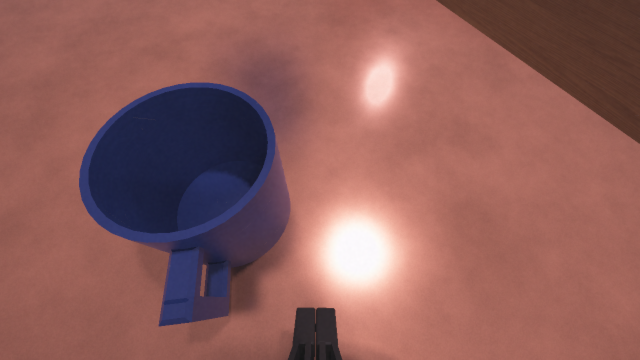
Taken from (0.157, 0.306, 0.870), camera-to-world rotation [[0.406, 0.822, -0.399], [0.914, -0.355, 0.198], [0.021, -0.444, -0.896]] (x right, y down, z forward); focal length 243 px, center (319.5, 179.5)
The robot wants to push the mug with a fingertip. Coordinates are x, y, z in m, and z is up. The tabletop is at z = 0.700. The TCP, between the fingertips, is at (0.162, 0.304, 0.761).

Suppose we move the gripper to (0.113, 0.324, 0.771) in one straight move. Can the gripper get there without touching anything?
Yes.

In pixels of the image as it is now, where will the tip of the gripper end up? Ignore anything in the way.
(313, 182)

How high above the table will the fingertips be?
0.071 m

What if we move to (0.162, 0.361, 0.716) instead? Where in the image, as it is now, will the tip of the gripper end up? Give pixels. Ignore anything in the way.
(402, 267)

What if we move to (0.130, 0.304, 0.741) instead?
(290, 249)

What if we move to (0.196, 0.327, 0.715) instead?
(382, 359)

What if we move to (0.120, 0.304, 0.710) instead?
(289, 244)

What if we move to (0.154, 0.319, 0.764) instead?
(342, 278)

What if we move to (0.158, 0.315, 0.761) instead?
(336, 292)
